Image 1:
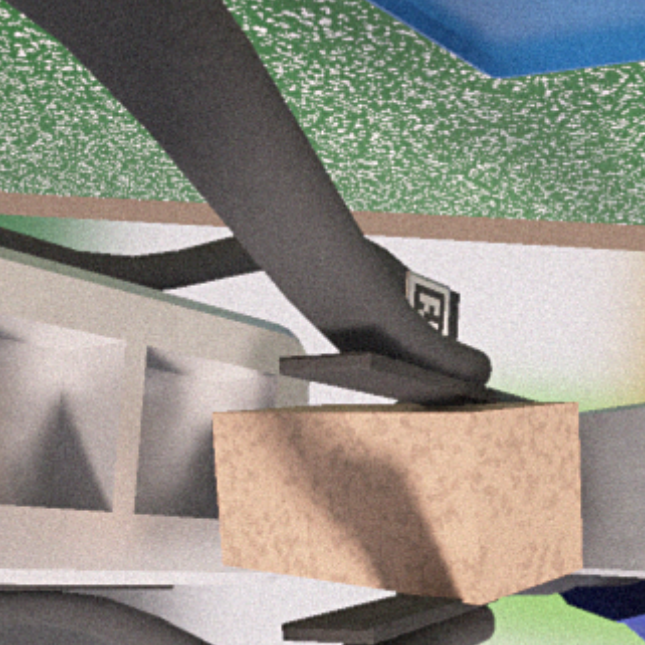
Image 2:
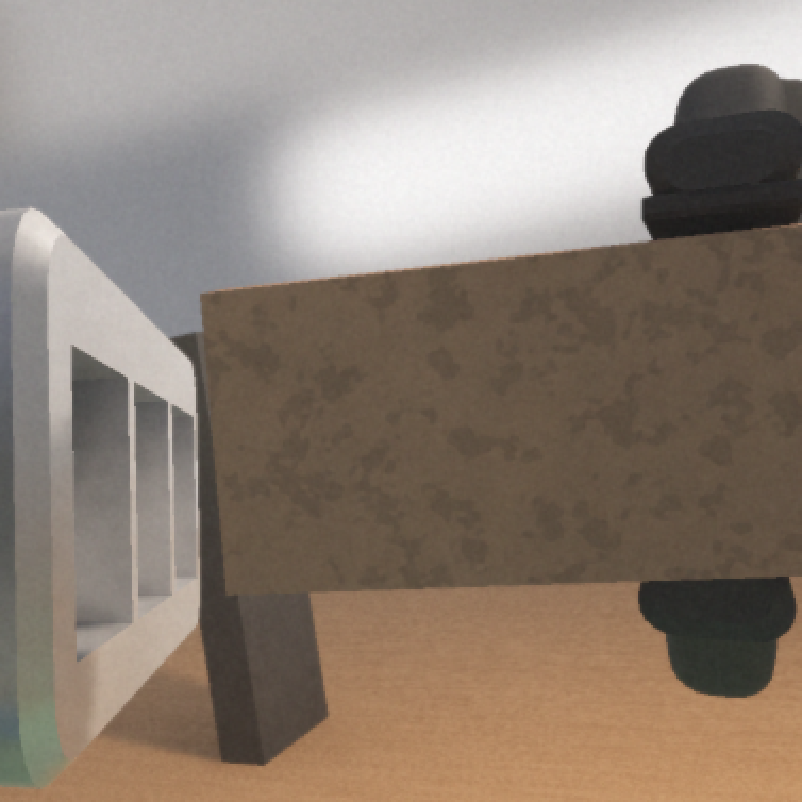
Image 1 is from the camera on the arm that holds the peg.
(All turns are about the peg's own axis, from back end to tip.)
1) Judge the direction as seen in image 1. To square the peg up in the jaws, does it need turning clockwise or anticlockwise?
clockwise
